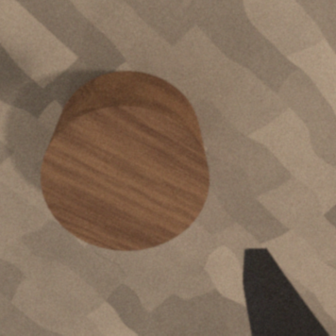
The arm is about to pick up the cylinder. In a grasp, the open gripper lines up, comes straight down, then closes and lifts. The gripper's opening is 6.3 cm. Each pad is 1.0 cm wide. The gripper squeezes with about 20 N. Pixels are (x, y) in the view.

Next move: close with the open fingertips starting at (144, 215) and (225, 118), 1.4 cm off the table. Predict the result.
A finger hits the cylinder on the way in.
